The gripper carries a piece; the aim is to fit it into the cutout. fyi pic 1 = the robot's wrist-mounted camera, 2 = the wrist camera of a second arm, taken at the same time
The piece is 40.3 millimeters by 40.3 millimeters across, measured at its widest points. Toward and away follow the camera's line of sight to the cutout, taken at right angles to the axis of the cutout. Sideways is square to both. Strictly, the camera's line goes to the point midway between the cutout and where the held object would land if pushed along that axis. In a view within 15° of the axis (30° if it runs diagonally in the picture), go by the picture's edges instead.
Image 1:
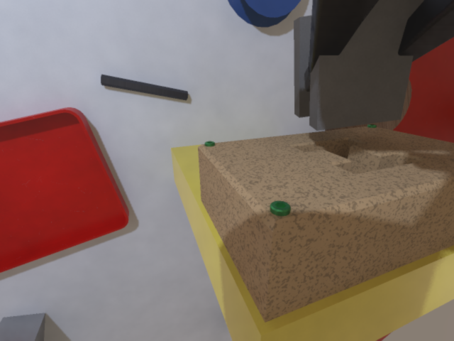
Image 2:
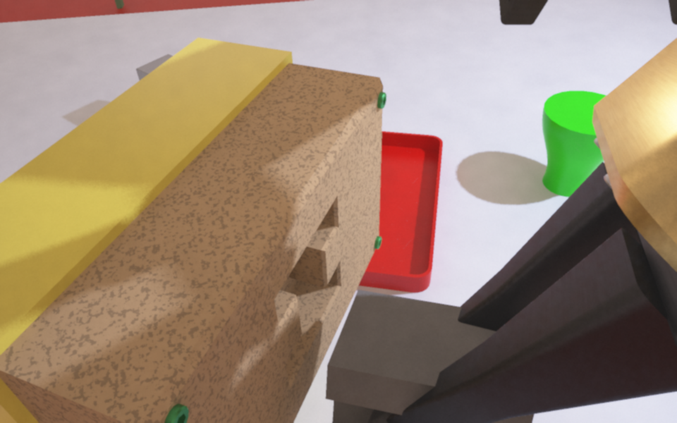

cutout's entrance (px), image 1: [351, 151]
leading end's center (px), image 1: [339, 116]
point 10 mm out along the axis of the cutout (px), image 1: [355, 131]
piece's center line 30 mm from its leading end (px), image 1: [344, 58]
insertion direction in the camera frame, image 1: [0.01, 0.92, 0.39]
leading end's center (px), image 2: [340, 378]
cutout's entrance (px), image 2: [313, 291]
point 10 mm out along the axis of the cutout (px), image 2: [344, 300]
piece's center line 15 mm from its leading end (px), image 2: [388, 387]
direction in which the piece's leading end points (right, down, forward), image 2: [-0.97, -0.13, 0.20]
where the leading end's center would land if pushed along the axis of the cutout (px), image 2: [302, 365]
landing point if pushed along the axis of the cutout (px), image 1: [335, 138]
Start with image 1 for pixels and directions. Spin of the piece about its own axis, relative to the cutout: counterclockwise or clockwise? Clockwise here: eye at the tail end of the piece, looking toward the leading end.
clockwise
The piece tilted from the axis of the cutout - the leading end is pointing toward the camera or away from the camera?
away
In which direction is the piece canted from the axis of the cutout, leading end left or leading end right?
right
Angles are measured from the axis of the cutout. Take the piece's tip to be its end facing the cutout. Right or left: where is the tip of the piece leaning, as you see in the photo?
right
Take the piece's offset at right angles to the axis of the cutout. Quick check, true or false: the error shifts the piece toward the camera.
False
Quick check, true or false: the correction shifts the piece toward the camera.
True
